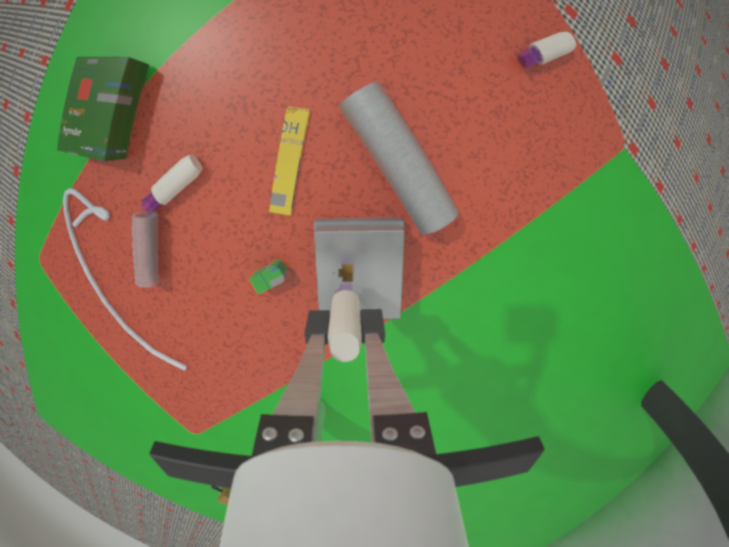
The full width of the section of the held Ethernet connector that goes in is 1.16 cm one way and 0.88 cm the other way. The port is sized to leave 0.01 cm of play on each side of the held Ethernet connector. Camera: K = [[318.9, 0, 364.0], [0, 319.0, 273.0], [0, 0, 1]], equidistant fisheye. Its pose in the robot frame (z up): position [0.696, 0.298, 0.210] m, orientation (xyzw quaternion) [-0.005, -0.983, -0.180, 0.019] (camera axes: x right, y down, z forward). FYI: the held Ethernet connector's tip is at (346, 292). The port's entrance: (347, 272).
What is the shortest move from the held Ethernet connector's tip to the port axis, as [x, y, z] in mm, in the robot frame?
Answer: [-0.6, -4.0, 0.0]

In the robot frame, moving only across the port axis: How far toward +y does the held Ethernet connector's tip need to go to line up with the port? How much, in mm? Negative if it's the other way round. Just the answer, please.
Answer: -4

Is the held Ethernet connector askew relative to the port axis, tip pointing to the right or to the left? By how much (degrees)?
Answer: 0 degrees

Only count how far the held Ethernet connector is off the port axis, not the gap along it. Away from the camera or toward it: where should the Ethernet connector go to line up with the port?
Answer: Toward it

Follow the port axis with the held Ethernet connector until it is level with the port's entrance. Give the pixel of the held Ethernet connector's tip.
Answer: (346, 279)

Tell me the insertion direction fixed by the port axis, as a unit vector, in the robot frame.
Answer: [0.00, 0.00, -1.00]

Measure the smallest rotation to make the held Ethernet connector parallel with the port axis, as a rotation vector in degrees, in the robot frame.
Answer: [0, 0, 0]

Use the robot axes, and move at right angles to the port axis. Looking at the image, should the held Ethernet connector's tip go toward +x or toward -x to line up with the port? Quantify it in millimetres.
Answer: -x, 1 mm

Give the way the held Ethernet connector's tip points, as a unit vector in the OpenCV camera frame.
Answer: [-0.04, -0.35, 0.93]
